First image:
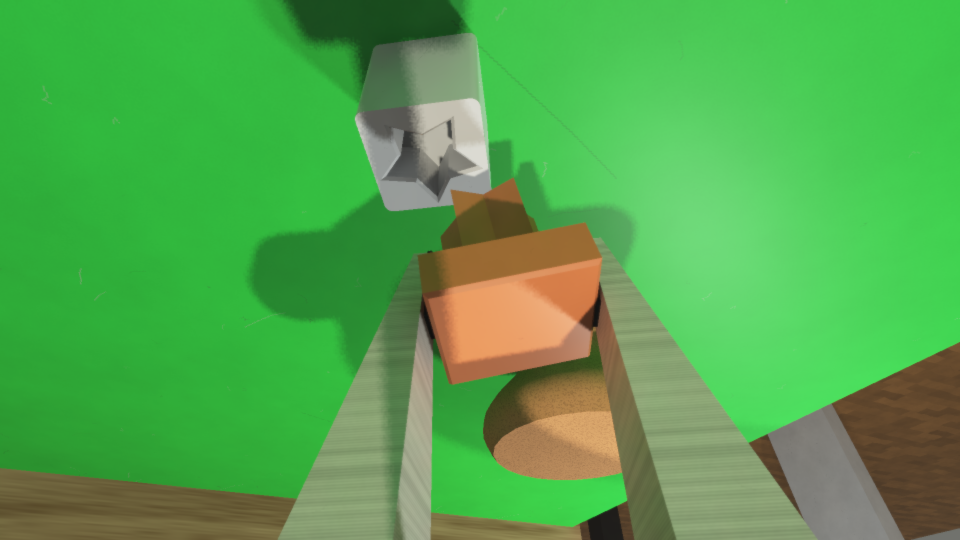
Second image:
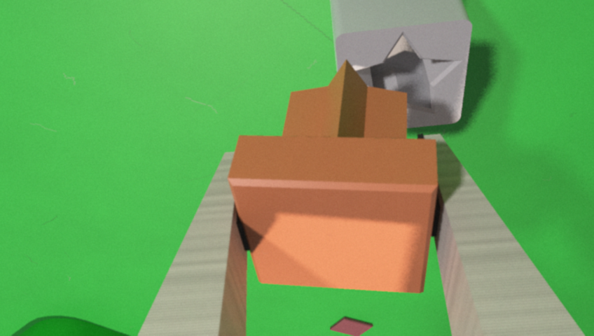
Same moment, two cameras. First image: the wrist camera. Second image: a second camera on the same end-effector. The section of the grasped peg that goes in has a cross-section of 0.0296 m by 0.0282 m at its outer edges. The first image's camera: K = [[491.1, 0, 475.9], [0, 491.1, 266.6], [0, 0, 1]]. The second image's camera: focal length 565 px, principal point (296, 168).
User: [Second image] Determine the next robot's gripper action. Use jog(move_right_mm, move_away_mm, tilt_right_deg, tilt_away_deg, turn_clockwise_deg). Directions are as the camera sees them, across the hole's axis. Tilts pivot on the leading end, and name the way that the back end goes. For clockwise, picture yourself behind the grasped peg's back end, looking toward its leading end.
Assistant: jog(15.5, 11.2, 9, 1, -1)
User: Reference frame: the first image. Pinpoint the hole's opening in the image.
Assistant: (428, 160)
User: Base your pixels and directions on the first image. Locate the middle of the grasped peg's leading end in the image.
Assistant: (485, 216)
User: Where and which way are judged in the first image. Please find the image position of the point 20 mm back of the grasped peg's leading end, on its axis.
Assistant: (499, 263)
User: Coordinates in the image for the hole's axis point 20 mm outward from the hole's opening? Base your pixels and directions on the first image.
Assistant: (425, 202)
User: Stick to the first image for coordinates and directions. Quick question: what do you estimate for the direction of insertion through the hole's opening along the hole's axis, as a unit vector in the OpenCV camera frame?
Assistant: [-0.02, -0.75, 0.66]
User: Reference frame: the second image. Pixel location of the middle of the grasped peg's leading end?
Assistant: (348, 106)
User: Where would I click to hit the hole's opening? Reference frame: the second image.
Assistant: (402, 82)
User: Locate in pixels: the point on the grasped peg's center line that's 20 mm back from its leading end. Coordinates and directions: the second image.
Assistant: (342, 163)
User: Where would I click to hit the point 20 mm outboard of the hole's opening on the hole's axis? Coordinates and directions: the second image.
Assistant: (412, 129)
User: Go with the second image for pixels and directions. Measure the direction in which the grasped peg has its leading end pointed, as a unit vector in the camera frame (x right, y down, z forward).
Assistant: [0.13, -0.76, 0.64]
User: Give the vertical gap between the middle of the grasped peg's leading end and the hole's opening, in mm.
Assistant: 18.3 mm
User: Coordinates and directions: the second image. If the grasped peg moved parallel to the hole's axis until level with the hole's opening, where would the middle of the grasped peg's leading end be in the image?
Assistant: (343, 62)
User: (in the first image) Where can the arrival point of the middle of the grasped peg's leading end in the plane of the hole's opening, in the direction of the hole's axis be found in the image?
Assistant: (484, 178)
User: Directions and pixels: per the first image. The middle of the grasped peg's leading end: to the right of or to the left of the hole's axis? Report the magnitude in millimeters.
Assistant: Right, 18.0 mm
